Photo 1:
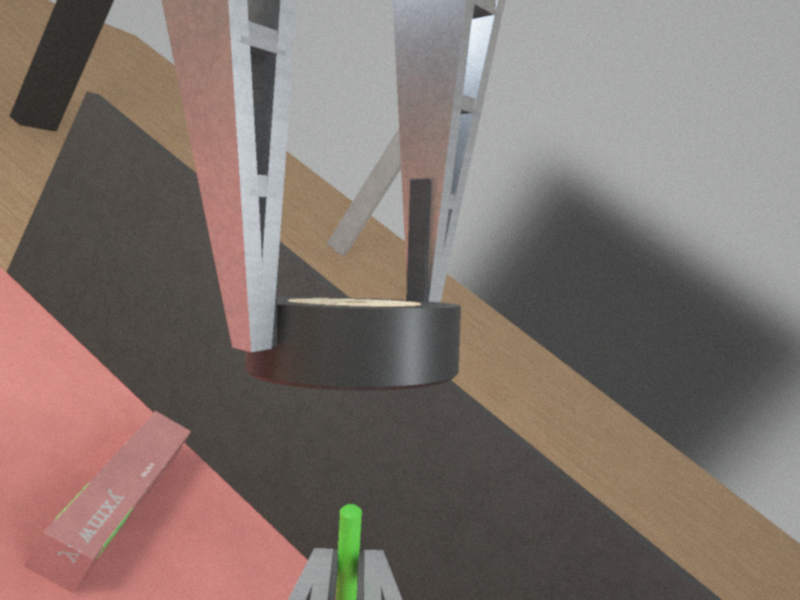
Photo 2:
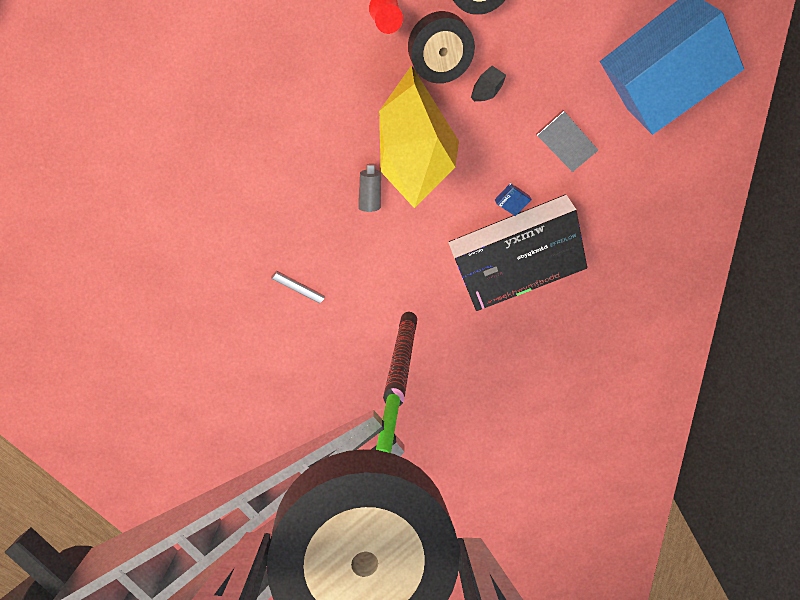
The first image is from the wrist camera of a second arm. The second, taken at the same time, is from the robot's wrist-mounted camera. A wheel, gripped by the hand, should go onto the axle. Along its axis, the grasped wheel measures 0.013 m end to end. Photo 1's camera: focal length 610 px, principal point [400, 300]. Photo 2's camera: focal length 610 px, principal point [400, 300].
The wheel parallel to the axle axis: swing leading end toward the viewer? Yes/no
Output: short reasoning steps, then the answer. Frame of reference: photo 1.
If it were straight, the wheel would be seen about 66° from end-on
It's seen about 81° from end-on
Its back end leans 81 - 66 = 15° away from the viewer, so its leading end points toward the viewer
Answer: no
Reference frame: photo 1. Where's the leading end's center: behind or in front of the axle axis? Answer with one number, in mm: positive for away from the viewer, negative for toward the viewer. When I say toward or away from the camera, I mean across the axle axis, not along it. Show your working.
Photo 1: leading end at [353, 371], axle at [351, 508]
Photo 2: leading end at [362, 531], axle at [382, 457]
Let g be the gap along the axis, d the offset away from photo 1's camera, and s the offset to the right in photo 1
s ≈ -1.0 mm
In photo 1 it looks 24.7 mm out along the axis: 0.81 g + 0.59 d = 24.7
In photo 2 it looks 17.1 mm out along the axis: 0.55 g - 0.63 d + 0.55 s = 17.1
Solving: g = 31.1 mm, d = -0.9 mm
Answer: -0.9
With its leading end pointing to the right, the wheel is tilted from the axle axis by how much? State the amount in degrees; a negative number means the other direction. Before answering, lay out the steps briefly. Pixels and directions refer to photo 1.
Leading end at [353, 371]
10 mm back along its center line: [354, 319]
If it were straight, that would be at [355, 321]
The difference has a component of 1.3 px to the left
At about 5.33 px/mm, that's 1.3 / 5.33 = 0.2 mm
Its back end leans asin(0.2 / 10) = 1° that way, so its leading end points to the right
Answer: +1
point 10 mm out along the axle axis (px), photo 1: [353, 466]
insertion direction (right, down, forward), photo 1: [-0.07, 0.95, 0.29]
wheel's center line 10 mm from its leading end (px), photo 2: [364, 555]
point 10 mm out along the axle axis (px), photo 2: [378, 478]
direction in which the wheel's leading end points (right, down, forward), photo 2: [-0.10, -0.14, 0.98]
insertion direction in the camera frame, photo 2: [0.08, -0.31, 0.95]
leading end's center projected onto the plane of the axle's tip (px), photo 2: [377, 456]
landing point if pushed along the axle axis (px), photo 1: [345, 510]
